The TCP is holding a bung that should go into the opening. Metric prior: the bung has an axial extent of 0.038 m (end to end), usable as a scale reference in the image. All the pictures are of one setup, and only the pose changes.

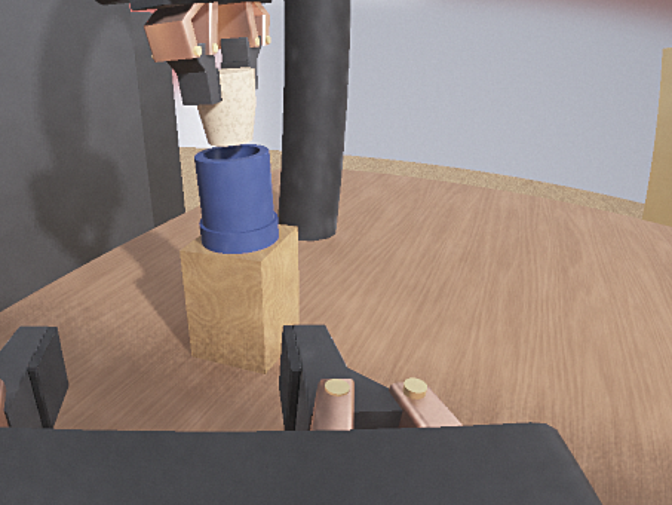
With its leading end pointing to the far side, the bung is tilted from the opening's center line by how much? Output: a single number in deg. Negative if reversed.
0

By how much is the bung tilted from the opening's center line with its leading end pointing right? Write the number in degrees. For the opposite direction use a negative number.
0

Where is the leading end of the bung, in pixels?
[230, 140]

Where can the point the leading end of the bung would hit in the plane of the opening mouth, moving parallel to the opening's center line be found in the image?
[231, 152]

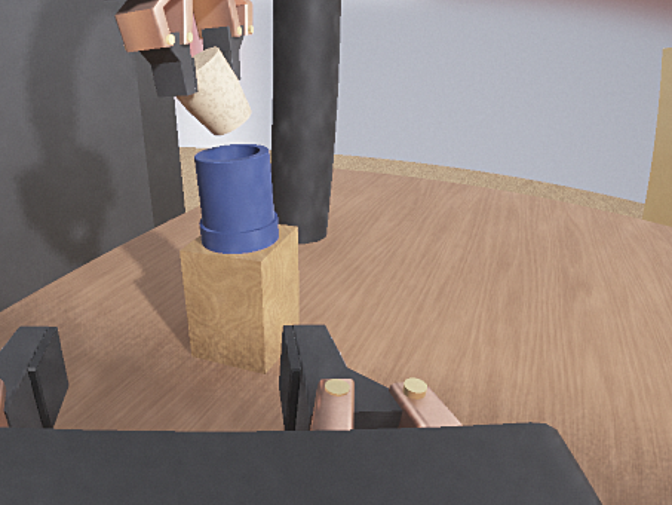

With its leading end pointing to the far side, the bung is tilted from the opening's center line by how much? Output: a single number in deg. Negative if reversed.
13

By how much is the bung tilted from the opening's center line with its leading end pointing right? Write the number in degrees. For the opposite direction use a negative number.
27

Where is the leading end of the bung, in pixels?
[231, 121]

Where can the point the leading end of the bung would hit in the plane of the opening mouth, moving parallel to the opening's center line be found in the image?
[235, 152]

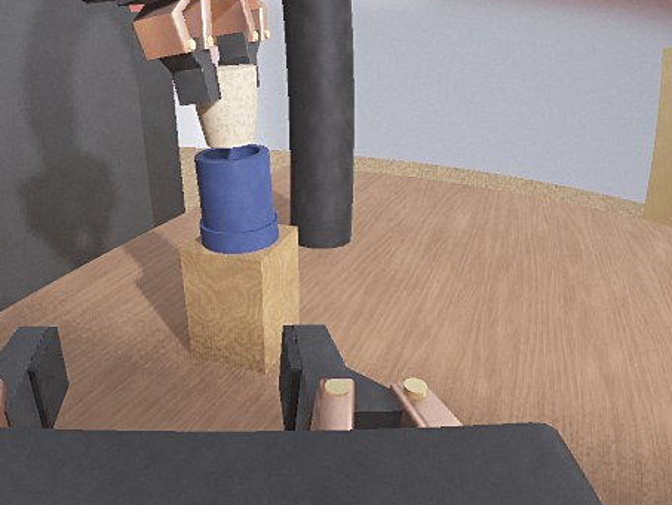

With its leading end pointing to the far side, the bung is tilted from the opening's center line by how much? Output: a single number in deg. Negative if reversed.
0

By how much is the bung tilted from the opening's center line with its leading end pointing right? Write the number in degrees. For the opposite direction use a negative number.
0

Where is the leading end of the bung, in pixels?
[230, 142]

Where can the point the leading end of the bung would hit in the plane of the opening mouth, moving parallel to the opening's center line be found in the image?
[232, 160]
